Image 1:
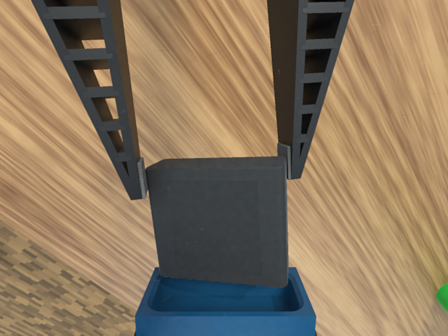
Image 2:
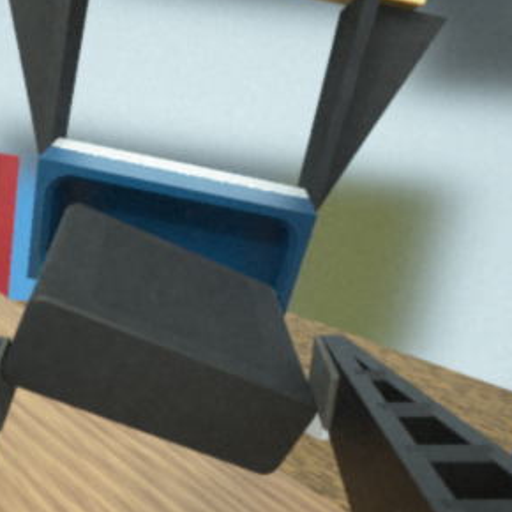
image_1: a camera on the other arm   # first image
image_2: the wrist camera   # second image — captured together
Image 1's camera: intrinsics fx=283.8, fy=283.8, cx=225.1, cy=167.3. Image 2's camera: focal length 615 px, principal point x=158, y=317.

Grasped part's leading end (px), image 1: x=224, y=269
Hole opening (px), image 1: x=225, y=288
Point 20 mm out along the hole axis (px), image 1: x=225, y=247
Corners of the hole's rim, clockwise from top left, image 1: x=161, y=272, x=289, y=272, x=302, y=308, x=148, y=308
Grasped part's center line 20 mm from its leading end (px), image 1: x=221, y=228
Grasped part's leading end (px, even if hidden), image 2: x=161, y=278
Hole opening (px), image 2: x=165, y=248
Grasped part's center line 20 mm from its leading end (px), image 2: x=161, y=316
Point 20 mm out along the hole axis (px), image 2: x=160, y=280
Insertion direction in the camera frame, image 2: [0.07, -0.46, 0.88]
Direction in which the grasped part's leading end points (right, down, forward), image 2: [0.00, -0.48, 0.88]
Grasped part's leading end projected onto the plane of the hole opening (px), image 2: x=163, y=269
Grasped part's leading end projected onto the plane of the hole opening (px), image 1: x=224, y=280
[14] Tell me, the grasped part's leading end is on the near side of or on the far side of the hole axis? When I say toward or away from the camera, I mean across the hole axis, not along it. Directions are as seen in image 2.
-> Far side
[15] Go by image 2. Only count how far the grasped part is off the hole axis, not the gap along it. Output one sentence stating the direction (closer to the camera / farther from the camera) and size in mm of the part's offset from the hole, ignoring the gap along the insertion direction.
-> The part is 6.0 mm farther from the camera.
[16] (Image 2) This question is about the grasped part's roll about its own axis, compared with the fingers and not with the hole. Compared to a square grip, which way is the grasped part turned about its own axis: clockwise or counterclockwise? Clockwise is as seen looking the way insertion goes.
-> Clockwise
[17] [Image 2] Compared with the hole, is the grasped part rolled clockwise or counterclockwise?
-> Clockwise
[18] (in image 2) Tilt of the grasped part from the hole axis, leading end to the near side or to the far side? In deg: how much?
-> 0°
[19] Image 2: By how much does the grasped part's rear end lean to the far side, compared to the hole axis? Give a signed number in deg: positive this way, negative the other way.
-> 0
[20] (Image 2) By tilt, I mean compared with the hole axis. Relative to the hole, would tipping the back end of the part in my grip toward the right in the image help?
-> No
